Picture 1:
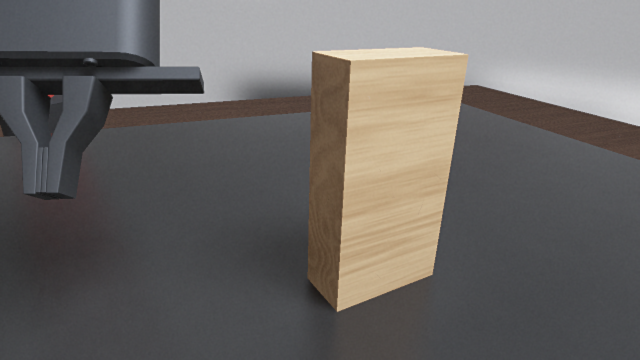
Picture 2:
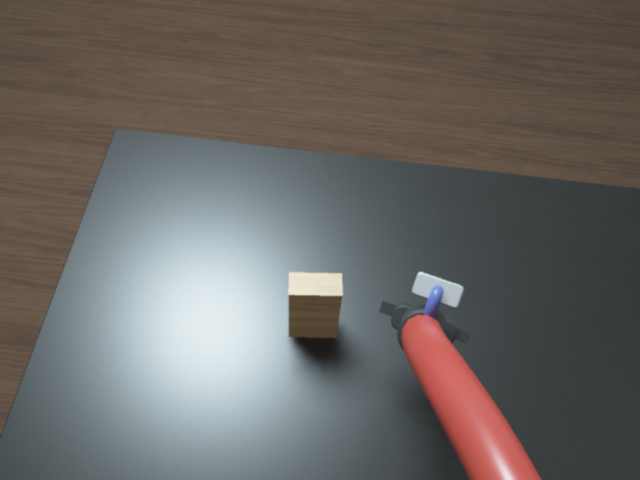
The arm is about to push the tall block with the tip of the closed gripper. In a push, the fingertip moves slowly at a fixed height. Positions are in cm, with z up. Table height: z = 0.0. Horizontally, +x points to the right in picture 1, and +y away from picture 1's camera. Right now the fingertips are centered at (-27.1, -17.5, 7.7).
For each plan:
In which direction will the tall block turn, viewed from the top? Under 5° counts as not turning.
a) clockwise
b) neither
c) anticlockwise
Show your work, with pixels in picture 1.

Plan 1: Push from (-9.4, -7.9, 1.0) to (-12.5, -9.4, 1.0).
Center of mass: (380, 177)
Path: (426, 230) to (382, 241)
Looking along the push, its line passes 1.8 cm right of the center of mass.
Pushing on the right turns it counterclockwise.
Answer: c
